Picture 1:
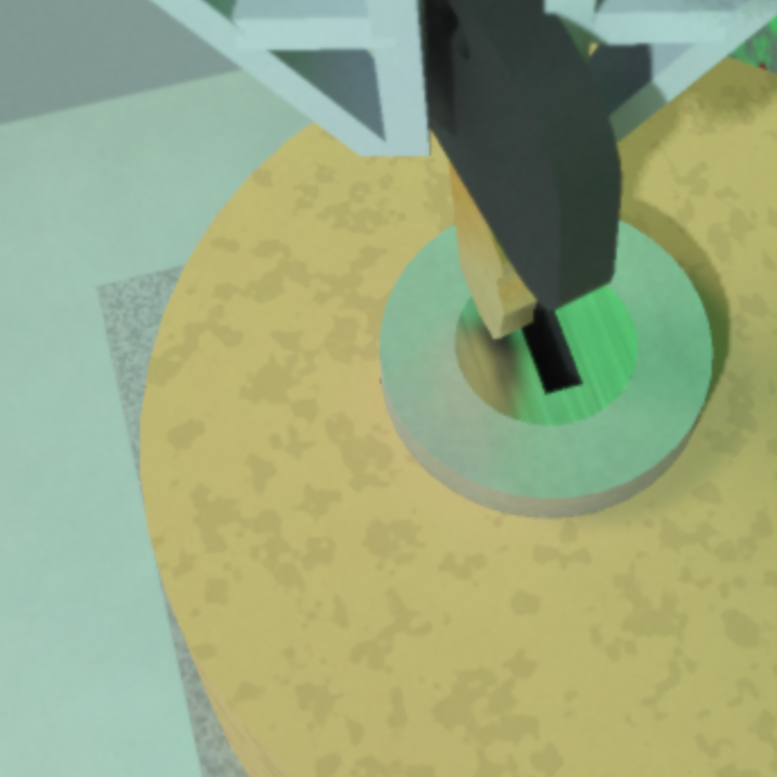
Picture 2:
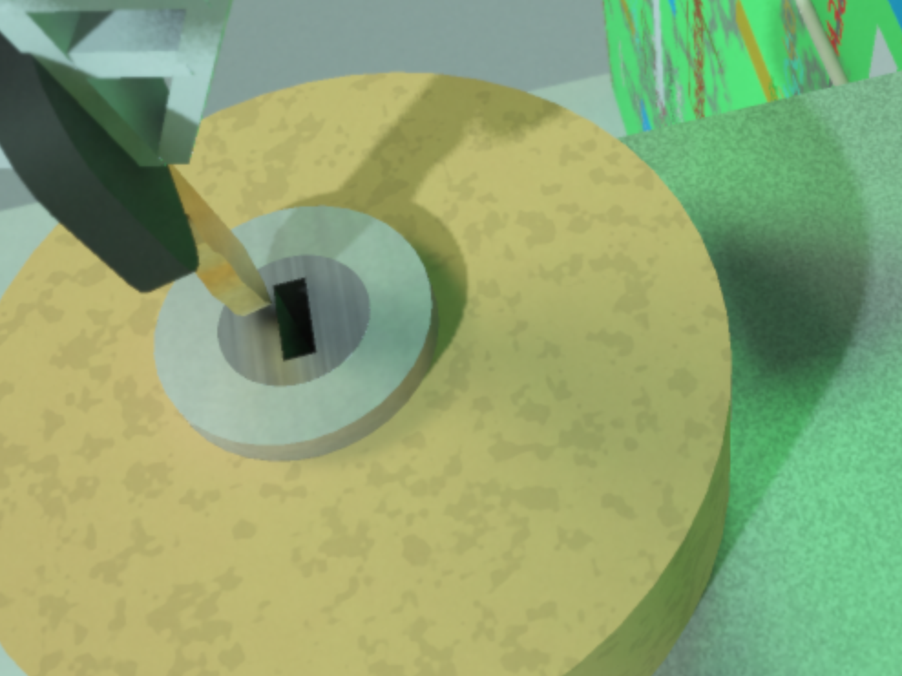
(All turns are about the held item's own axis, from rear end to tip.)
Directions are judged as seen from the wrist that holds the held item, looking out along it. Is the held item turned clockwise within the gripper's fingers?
no
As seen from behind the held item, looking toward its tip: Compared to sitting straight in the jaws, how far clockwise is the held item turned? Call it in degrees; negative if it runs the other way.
-27
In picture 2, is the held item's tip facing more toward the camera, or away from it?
away
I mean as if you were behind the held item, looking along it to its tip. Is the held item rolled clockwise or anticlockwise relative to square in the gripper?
anticlockwise
